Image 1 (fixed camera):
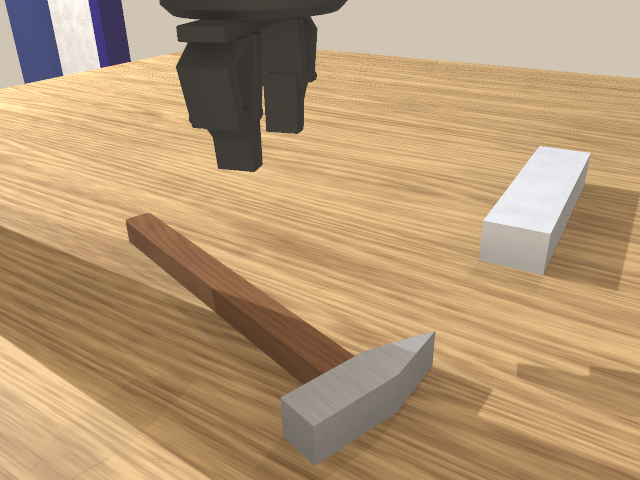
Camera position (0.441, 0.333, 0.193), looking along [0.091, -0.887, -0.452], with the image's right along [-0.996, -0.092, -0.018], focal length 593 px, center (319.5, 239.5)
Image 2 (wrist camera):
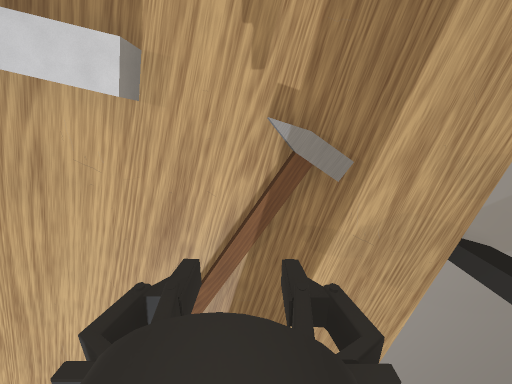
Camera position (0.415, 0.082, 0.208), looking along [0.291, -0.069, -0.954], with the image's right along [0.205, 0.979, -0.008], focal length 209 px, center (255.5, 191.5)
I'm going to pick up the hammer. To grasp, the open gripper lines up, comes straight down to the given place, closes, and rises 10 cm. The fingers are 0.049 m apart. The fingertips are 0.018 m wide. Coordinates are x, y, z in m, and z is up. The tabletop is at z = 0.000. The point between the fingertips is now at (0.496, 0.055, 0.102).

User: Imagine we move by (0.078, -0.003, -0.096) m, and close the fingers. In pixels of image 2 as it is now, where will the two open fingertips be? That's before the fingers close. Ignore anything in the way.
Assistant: (239, 272) and (281, 272)

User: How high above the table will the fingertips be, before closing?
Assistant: 0.005 m

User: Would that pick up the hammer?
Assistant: No.

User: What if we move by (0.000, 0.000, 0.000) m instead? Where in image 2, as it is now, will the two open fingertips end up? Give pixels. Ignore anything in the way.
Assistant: (200, 271) and (281, 272)

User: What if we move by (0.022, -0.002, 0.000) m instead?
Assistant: (207, 299) and (284, 300)

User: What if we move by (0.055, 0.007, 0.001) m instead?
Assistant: (232, 337) and (304, 337)

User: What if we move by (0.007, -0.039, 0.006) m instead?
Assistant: (139, 298) and (220, 298)

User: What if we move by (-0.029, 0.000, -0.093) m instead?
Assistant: (216, 185) and (266, 185)

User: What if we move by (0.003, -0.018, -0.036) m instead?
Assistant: (191, 248) and (254, 248)

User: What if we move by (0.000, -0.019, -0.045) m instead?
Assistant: (193, 238) and (252, 238)

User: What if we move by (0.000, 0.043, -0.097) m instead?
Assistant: (264, 202) and (312, 203)
